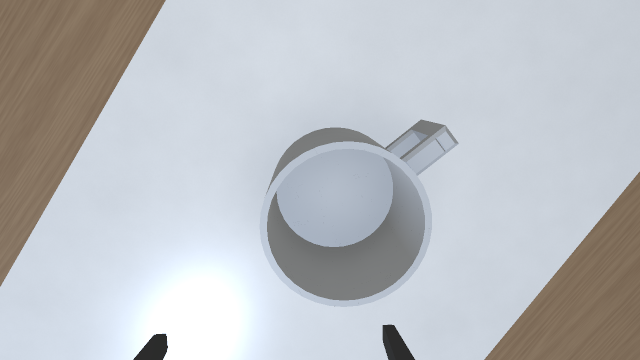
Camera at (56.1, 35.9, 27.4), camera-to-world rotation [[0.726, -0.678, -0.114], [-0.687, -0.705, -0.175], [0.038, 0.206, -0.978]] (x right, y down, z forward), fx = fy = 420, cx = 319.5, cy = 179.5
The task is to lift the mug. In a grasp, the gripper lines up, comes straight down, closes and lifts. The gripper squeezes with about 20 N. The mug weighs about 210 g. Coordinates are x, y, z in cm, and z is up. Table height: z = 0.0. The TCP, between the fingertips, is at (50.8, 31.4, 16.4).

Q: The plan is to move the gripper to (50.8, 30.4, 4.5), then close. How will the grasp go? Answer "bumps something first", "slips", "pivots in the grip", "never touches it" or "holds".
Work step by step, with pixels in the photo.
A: Open fingertips: (247, 230) and (356, 226)
Their height above the table: 4.5 cm
Way in: clear.
The fingers overlap it by 3.3 cm from their tips.
Width at the pads: 0.5 cm
Once gripped, the pads press on it head-on.
Weight: about 210 g
Center of mass: (346, 197), 4.6 cm horizontally from the middle of where it's gripped
The pads can hold that.
Answer: holds

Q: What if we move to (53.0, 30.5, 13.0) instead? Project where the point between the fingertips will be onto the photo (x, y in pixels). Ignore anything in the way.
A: (344, 261)

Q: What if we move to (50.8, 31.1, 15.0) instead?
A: (288, 317)
